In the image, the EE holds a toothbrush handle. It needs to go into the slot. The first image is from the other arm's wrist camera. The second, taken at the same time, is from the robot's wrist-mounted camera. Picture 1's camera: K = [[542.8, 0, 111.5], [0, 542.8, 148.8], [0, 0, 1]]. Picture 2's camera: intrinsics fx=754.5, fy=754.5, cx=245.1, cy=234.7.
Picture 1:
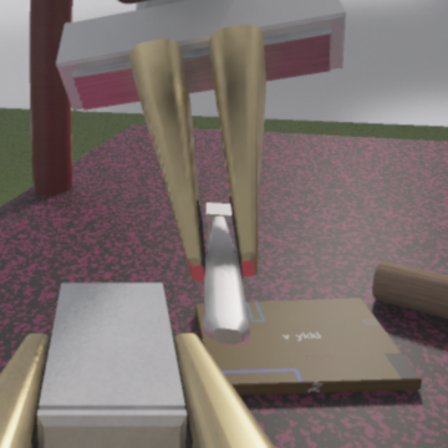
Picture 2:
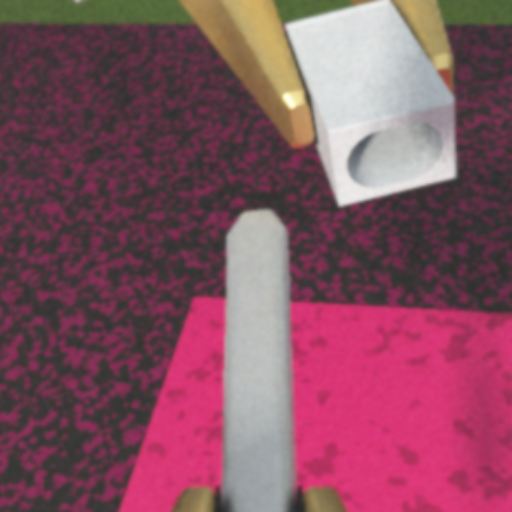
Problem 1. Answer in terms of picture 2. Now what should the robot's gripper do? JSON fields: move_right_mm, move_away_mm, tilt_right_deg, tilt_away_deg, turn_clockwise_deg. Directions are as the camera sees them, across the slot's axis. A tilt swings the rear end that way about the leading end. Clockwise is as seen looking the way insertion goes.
{"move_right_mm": 25.1, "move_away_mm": -1.7, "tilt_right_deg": 11, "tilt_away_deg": -8, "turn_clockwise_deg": 1}
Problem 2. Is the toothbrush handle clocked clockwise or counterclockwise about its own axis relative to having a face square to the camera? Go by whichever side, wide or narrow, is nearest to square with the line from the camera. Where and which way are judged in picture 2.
Counterclockwise
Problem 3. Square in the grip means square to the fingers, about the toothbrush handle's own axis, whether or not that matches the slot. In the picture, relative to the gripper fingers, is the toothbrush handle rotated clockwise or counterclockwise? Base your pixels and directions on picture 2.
It's rotated counterclockwise.
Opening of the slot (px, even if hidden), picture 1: (111, 317)
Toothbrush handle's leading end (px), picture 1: (227, 336)
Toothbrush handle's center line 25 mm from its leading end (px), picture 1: (224, 294)
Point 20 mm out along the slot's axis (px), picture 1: (111, 272)
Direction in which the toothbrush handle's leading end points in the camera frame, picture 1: [-0.18, 0.09, -0.98]
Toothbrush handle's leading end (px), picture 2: (257, 217)
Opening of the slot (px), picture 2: (394, 156)
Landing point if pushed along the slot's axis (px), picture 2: (256, 214)
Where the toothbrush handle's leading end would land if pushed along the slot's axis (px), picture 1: (227, 338)
